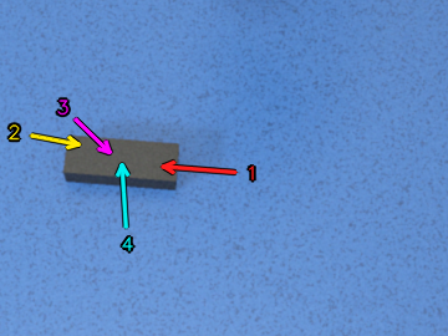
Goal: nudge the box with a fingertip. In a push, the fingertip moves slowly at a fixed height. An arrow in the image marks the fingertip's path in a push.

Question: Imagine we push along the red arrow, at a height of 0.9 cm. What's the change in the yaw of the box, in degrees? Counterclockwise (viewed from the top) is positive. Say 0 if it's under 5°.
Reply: 0

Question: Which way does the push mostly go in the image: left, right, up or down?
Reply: left

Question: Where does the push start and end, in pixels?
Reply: From [235, 172] to [163, 166]
